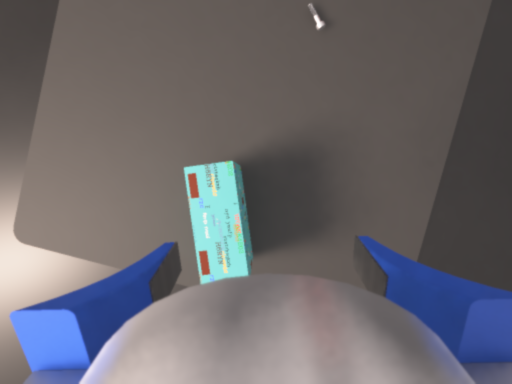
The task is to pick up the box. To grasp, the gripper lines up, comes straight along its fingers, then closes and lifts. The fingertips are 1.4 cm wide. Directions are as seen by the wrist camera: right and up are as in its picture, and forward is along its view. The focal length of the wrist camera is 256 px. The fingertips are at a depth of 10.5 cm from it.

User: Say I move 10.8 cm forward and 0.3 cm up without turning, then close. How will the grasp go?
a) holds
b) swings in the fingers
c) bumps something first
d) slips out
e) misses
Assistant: c

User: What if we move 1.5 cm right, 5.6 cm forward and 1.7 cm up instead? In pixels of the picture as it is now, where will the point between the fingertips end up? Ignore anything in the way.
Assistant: (286, 205)

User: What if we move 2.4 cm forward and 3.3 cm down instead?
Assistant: (264, 307)

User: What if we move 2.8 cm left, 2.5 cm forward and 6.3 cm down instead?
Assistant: (209, 365)

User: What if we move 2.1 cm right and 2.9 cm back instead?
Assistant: (339, 276)

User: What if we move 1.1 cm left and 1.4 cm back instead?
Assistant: (237, 262)

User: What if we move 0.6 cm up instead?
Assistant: (265, 238)

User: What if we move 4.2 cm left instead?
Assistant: (163, 253)

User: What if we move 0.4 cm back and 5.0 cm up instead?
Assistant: (266, 129)
